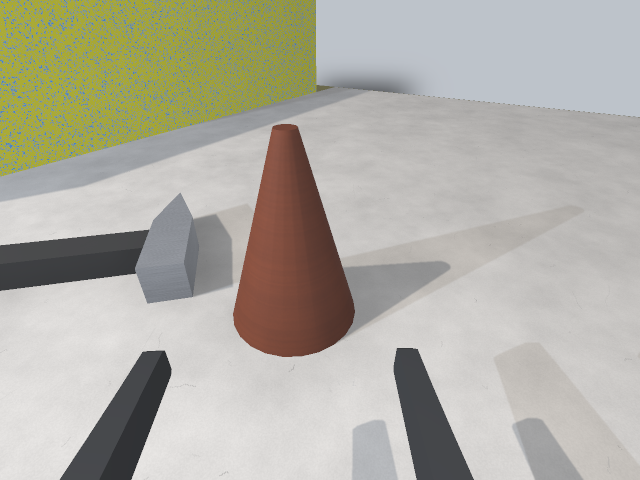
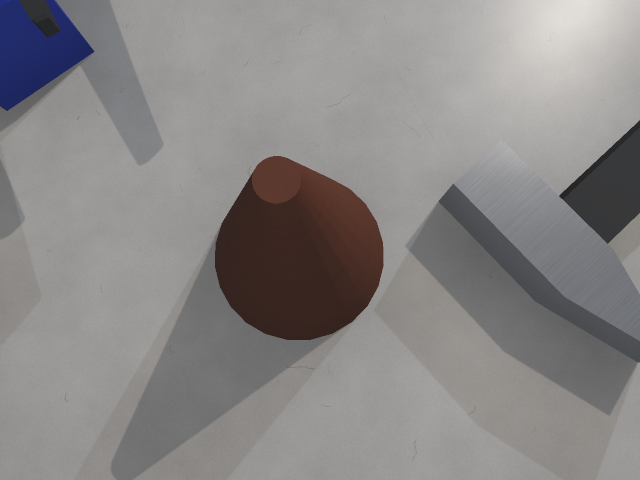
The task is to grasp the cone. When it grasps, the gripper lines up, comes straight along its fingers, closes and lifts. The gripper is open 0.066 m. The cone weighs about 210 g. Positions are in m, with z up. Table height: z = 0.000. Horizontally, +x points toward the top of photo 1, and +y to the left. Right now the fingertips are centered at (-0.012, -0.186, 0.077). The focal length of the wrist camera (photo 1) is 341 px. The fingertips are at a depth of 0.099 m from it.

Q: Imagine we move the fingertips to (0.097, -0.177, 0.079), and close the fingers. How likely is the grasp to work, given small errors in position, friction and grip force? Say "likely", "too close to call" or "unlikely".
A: likely

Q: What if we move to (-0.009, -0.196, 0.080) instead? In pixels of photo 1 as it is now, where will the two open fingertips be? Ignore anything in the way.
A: (202, 344) and (426, 341)

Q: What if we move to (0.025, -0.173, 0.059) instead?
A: (178, 314) and (340, 312)

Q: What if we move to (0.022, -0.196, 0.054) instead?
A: (235, 326) and (396, 325)

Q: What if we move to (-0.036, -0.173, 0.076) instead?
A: (73, 450) and (356, 446)
